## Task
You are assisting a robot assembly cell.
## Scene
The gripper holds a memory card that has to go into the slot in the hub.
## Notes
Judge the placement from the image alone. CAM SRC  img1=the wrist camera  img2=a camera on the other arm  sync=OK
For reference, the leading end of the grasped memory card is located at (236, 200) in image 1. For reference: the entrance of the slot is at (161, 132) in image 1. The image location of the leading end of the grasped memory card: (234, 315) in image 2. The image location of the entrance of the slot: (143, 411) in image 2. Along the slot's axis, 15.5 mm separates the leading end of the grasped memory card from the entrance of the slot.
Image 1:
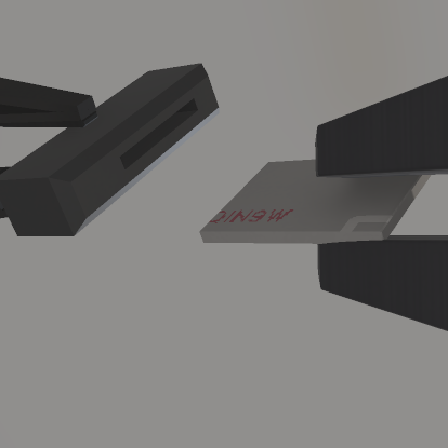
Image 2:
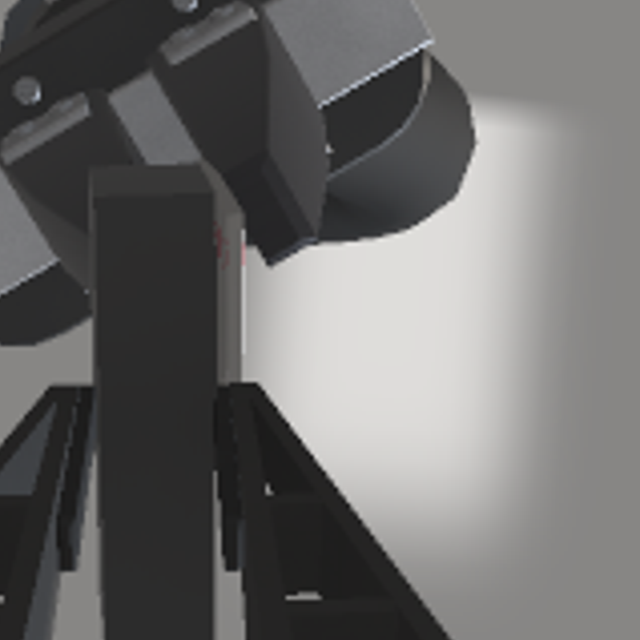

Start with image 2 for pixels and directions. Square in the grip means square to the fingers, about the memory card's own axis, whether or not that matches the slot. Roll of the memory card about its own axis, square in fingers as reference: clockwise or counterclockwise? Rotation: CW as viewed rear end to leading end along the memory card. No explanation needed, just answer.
counterclockwise
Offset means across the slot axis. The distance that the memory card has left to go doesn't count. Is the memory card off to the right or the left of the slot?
It's off to the right.
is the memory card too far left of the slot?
no
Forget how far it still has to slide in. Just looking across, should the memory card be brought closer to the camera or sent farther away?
farther away
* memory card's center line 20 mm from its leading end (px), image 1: (340, 197)
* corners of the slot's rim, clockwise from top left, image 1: (119, 156), (193, 98), (198, 110), (124, 169)
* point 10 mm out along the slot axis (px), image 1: (205, 127)
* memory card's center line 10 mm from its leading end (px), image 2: (223, 290)
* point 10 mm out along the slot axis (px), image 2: (136, 379)
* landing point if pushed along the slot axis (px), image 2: (254, 359)
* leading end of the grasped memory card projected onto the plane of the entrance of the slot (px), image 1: (167, 202)
